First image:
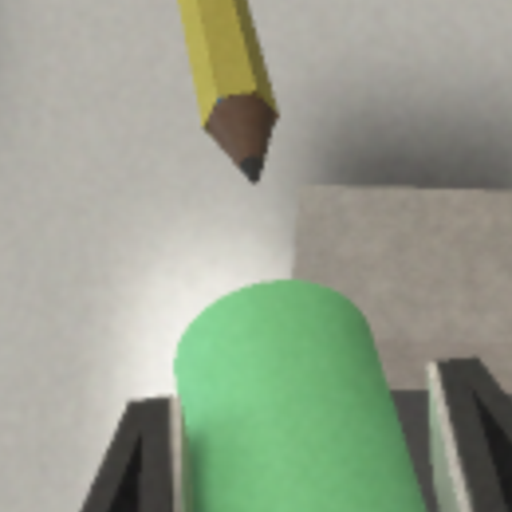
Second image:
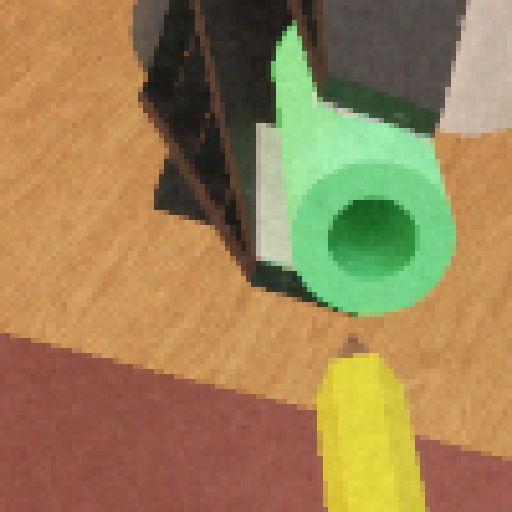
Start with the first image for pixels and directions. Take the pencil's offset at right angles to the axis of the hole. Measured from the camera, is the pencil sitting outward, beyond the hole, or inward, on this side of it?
Inward

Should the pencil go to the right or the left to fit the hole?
It should go to the left.
